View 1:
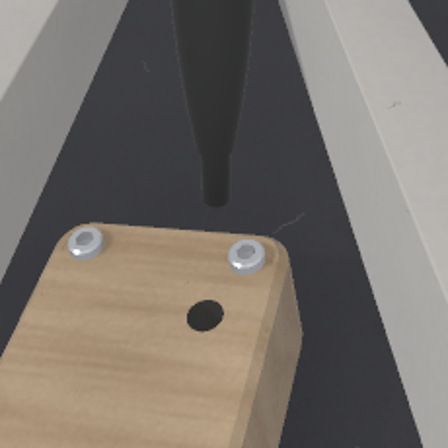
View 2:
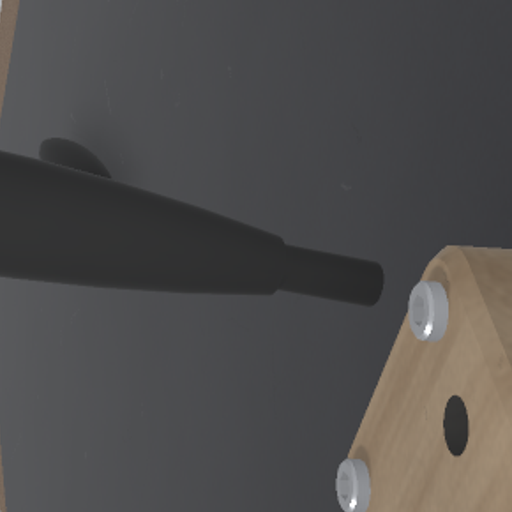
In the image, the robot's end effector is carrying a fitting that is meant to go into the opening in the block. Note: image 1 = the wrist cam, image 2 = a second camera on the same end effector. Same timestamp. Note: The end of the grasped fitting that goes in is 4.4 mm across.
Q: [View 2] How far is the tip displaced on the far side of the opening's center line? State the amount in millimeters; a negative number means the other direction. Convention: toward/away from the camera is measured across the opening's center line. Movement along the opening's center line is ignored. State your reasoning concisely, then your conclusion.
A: View 2: tip at (373, 284), opening at (455, 425)
View 1: tip at (216, 196), opening at (205, 315)
Let g be the gap along the axis, d the offset away from view 2's camera, and s the offset downward in view 2
s ≈ -11.8 mm
In view 2 it looks 7.0 mm out along the axis: 0.92 g + 0.39 d + 0.02 s = 7.0
In view 1 it looks 14.9 mm out along the axis: 0.67 g + 0.7 d - 0.26 s = 14.9
Solving: g = 1.2 mm, d = 15.8 mm
Answer: 15.8
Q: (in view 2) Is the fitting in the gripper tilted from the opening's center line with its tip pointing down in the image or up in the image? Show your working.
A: Tip at (373, 284)
30 mm back along its center line: (63, 225)
If it were straight, that would be at (53, 263)
The difference has a component of 37.0 px up in the image
At about 10.85 px/mm, that's 37.0 / 10.85 = 3.4 mm
Its back end leans asin(3.4 / 30) = 7° that way, so its tip points down in the image
Answer: down
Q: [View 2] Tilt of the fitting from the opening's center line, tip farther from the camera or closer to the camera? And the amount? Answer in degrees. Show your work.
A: If it were straight, the fitting would be seen about 70° from end-on
It's seen about 65° from end-on
Its back end leans 70 - 65 = 5° closer to the camera, so its tip points farther from the camera
Answer: farther, 5 deg
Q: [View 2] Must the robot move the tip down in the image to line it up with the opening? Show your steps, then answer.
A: Tip at (373, 284), opening at (455, 425)
Gap along the axis ≈ 1.0 mm
Pushed straight in, it lands at (383, 284)
Its miss has a component of 135.6 px up in the image
Scale that way ≈ 11.53 px/mm
Offset = 135.6 / 11.53 = 11.8 mm
Answer: yes
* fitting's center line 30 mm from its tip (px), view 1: (213, 30)
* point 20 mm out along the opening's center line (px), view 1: (178, 200)
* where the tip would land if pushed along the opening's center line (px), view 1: (217, 201)
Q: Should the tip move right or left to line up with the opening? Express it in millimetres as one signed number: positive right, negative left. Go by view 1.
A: -5.0
